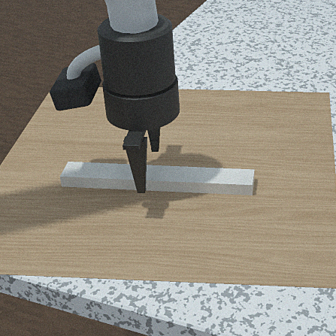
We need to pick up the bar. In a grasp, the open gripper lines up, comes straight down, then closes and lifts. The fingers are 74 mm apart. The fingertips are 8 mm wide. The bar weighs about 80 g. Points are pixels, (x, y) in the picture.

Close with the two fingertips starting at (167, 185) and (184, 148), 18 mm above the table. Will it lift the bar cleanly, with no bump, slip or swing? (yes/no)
no
